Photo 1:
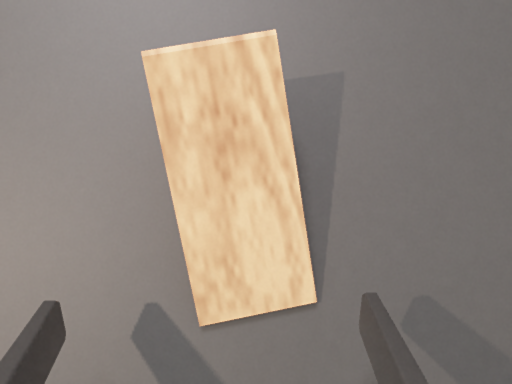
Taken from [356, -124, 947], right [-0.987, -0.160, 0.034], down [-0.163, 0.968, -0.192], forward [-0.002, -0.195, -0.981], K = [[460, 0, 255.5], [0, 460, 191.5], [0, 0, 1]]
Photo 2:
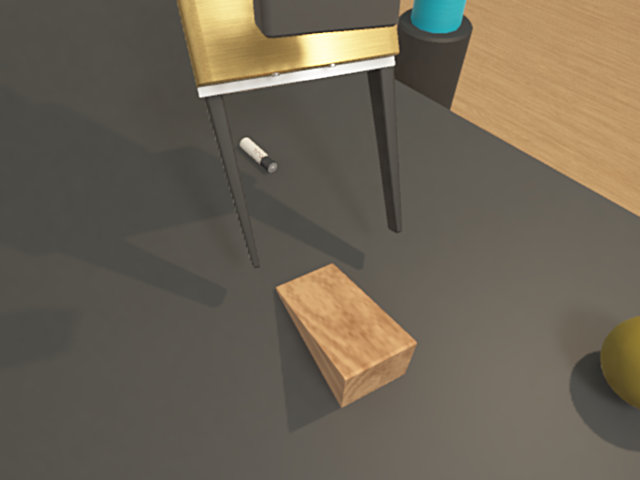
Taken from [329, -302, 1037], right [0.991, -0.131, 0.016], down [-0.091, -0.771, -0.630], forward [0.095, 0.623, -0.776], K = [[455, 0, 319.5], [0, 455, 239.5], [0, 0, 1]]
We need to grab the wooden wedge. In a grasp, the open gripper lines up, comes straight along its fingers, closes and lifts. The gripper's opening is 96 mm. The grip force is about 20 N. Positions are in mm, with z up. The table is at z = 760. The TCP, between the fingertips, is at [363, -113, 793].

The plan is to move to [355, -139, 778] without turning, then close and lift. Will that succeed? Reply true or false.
false
